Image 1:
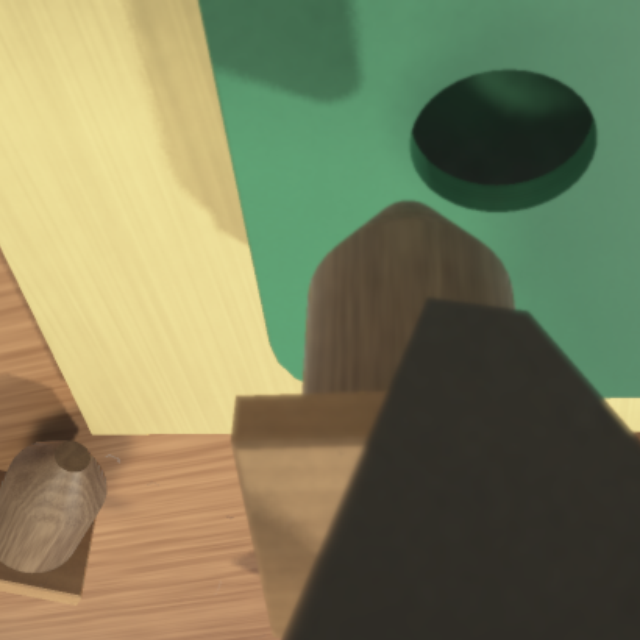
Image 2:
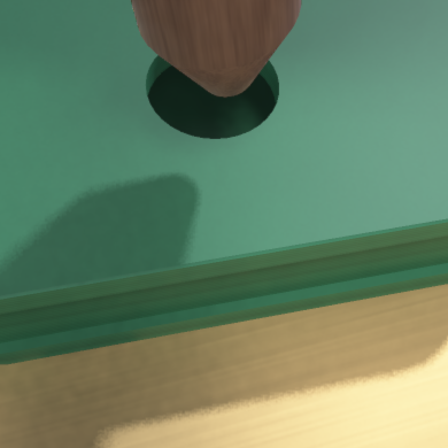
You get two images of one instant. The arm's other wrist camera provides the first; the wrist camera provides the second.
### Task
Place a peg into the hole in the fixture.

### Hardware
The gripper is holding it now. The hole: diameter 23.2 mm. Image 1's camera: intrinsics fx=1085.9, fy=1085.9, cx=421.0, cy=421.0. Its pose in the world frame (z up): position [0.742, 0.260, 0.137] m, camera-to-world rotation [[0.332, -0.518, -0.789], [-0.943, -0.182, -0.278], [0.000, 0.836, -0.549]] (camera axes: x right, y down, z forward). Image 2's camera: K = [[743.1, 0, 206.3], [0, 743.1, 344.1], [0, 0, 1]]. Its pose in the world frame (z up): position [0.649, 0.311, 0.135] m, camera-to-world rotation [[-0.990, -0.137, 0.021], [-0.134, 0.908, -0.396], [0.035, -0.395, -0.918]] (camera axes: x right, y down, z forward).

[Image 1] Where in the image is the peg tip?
(407, 227)

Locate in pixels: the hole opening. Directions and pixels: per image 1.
(503, 146)

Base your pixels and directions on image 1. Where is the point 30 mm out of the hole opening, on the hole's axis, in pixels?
(514, 338)

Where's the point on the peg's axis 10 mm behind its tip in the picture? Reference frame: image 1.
(409, 284)

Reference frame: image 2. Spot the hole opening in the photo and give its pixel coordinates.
(212, 84)

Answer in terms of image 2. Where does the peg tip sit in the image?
(227, 76)

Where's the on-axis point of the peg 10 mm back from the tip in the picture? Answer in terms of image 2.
(220, 23)

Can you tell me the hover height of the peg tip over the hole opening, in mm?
14.4 mm

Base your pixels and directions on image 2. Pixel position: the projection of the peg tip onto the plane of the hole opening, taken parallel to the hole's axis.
(222, 139)

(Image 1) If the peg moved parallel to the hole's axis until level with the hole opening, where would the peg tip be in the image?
(408, 141)

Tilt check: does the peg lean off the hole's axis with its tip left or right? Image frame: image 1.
left

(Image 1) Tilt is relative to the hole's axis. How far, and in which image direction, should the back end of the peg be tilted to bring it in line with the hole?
2° to the left

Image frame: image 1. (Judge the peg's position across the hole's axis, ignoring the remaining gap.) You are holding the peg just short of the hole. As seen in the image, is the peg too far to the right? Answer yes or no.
No

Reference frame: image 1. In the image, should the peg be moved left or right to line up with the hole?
Right

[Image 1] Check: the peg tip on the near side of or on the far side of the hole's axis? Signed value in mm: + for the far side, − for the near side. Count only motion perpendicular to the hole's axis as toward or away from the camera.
-1.3

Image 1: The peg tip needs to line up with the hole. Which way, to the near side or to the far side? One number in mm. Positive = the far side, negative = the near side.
+1.3

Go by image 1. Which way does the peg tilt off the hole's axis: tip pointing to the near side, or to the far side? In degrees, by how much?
far side, 9°

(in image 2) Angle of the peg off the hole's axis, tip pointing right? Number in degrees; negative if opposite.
+9
